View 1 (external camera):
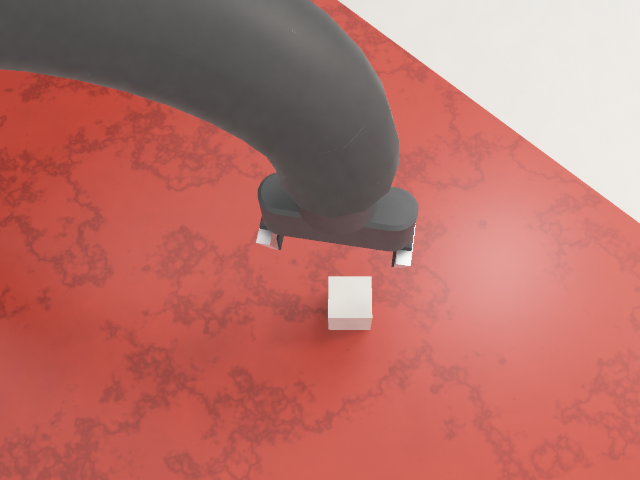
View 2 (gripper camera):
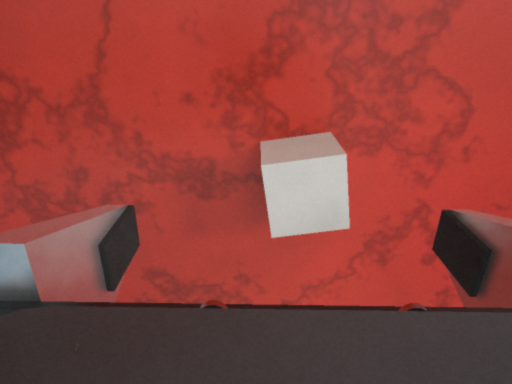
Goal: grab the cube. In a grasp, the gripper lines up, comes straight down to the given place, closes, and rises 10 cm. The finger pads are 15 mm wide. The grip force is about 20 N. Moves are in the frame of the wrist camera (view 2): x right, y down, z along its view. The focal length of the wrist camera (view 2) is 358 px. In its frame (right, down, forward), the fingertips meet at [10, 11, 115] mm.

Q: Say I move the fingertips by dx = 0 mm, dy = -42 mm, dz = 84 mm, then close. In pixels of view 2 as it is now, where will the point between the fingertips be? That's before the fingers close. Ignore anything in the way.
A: [273, 137]

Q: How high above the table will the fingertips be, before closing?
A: 10 mm

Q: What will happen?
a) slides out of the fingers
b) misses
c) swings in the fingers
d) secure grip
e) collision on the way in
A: d

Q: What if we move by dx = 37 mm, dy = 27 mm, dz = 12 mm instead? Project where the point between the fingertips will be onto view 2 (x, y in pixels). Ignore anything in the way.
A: [388, 299]

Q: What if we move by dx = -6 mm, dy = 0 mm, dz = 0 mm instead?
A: [268, 227]

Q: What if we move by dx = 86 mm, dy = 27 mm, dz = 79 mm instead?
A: [433, 263]

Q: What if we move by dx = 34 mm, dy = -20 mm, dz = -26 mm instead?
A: [432, 158]

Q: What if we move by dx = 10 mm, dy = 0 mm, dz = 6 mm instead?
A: [315, 225]

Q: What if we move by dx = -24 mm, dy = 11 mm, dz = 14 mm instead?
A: [218, 252]

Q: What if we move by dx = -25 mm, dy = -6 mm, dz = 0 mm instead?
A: [207, 208]
